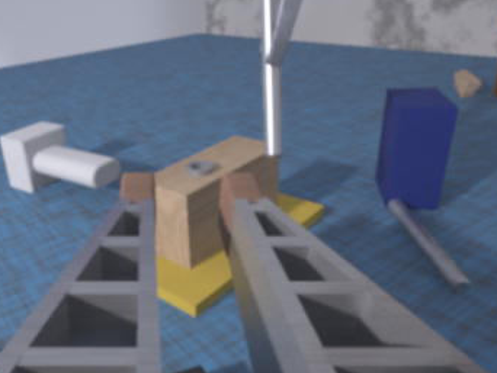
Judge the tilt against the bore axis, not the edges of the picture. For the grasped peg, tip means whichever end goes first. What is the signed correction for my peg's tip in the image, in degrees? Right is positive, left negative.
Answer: -2°
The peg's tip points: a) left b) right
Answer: b
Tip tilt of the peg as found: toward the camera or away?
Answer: As found, the tip is tilted 20° toward the camera.
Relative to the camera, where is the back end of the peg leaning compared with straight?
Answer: Away from the camera
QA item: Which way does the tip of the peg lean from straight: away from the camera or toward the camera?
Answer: The tip leans 20° toward the camera.
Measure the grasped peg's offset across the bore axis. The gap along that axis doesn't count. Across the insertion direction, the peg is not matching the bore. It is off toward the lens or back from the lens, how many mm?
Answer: Toward the lens, 7.1 mm.
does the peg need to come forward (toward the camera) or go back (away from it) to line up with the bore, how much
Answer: back, 7.1 mm
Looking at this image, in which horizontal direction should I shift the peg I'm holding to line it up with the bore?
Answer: To the left.
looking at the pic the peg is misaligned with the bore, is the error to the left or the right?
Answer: to the right
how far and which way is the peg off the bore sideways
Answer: 29.1 mm right
